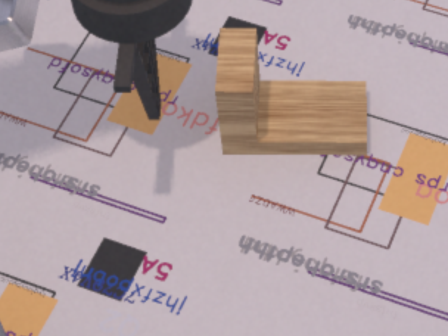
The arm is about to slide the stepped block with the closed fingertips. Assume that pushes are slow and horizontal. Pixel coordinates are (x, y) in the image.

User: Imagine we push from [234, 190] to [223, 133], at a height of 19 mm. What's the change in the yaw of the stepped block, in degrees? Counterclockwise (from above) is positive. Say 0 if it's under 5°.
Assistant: -22
